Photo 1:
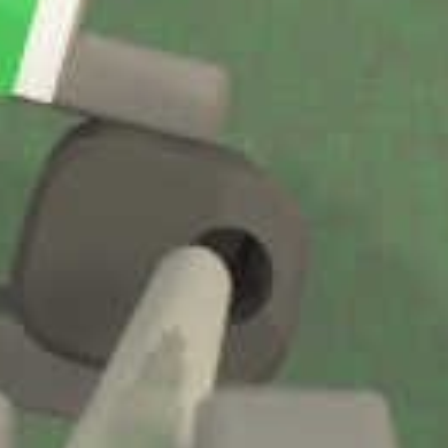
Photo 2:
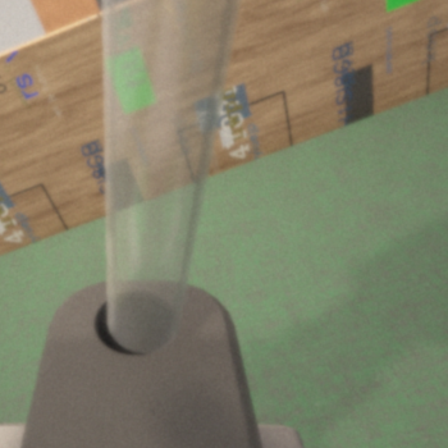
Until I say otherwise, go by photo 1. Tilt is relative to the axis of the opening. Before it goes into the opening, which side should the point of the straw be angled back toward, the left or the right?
It should be angled back toward the left.

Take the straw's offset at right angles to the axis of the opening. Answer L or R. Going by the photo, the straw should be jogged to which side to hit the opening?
R
